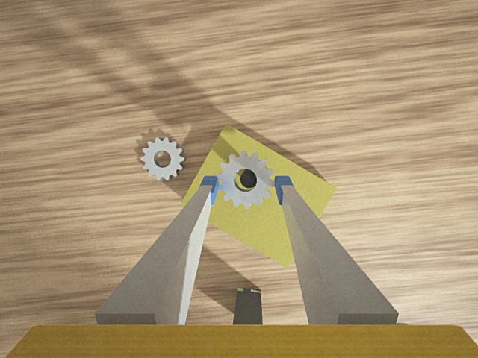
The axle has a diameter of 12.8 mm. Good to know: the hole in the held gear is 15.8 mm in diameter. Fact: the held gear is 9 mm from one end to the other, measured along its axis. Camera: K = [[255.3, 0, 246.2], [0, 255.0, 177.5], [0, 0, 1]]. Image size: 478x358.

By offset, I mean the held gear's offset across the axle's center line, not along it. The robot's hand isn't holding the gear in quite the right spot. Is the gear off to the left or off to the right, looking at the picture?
It's off to the left.
